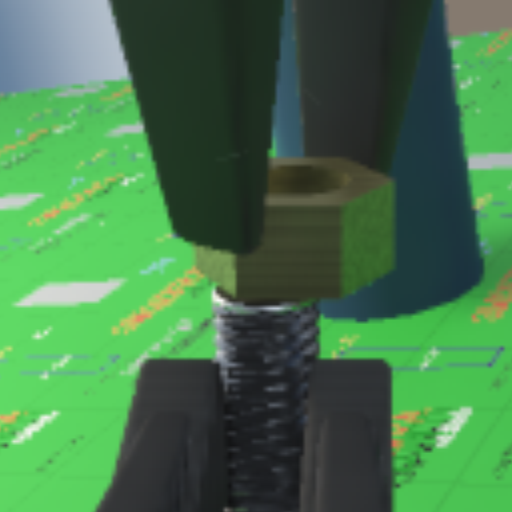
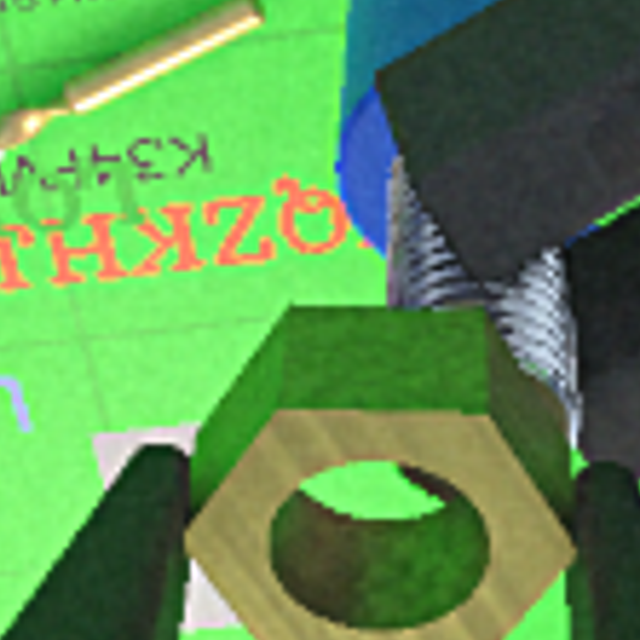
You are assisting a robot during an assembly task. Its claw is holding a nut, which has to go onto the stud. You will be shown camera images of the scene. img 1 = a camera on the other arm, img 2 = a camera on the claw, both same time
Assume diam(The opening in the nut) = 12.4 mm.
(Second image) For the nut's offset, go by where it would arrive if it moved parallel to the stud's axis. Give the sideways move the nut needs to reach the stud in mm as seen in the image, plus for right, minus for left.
+6 mm
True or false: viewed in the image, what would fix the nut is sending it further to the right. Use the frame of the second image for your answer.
True
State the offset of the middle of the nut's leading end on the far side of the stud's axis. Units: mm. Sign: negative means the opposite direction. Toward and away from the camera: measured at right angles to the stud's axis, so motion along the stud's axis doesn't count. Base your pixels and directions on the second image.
0
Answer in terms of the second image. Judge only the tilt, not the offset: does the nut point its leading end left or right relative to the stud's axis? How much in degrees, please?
0°
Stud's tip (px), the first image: (265, 289)
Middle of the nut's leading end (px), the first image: (294, 270)
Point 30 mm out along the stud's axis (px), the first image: (255, 0)
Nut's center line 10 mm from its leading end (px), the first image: (292, 182)
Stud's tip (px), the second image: (480, 436)
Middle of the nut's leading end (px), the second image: (383, 438)
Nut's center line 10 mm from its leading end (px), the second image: (378, 547)
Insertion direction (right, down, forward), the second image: [0.06, -0.43, 0.90]
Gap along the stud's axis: 0 mm
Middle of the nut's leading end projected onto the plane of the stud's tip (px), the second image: (383, 434)
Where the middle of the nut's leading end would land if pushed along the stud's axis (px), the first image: (294, 274)
